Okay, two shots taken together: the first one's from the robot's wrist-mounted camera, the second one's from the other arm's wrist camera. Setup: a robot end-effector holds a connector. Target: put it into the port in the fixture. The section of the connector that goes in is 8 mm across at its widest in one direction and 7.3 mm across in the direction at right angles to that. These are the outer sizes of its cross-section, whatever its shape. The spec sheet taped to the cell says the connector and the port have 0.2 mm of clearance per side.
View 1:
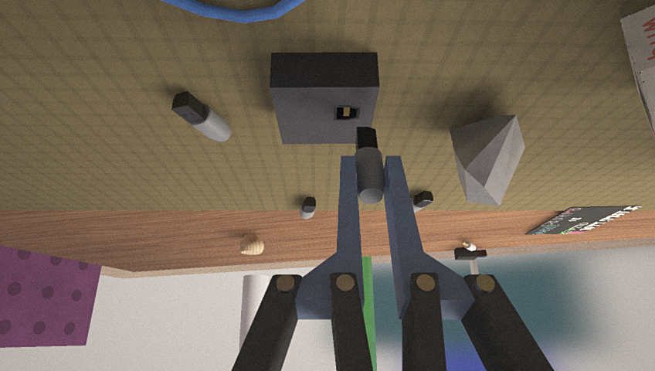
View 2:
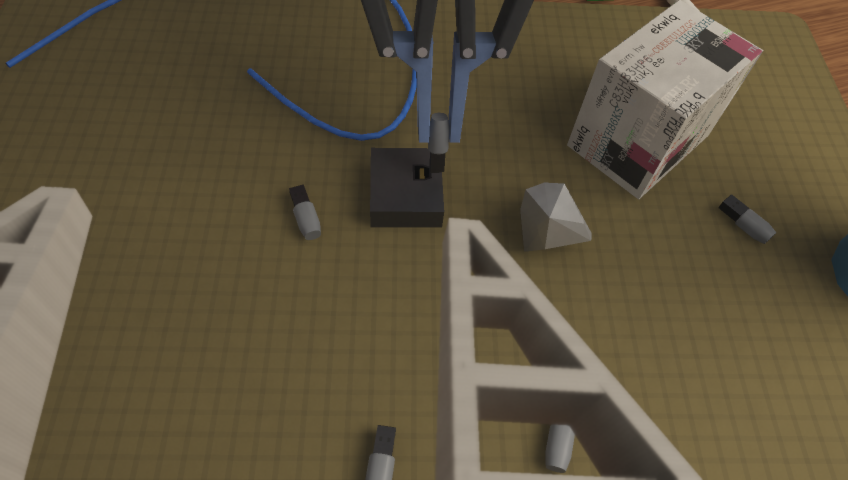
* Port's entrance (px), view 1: (346, 113)
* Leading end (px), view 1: (365, 134)
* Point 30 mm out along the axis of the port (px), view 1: (348, 186)
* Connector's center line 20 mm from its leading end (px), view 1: (369, 173)
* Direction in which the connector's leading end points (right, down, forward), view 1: [0.00, -0.77, 0.64]
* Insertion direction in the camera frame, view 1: [-0.01, -0.93, 0.36]
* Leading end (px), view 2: (436, 168)
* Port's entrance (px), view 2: (422, 172)
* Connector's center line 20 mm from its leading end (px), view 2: (438, 135)
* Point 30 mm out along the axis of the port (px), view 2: (425, 134)
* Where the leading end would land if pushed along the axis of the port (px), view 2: (435, 177)
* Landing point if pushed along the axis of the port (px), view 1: (364, 117)
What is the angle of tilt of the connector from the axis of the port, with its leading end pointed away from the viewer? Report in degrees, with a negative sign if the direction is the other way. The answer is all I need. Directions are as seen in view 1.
19
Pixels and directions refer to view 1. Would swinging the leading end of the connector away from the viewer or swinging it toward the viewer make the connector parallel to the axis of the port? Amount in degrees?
Toward, 19 deg
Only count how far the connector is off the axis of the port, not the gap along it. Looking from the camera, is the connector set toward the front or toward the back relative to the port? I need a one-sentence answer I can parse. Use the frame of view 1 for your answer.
It is set toward the back.
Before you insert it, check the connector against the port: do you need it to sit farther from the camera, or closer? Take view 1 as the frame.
Closer
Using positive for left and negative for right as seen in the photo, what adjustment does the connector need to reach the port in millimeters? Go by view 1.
+6.8 mm
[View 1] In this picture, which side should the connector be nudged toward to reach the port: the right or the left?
It should be nudged toward the left.
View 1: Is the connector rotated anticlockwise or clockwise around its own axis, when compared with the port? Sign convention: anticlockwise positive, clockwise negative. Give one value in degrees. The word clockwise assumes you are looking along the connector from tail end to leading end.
0
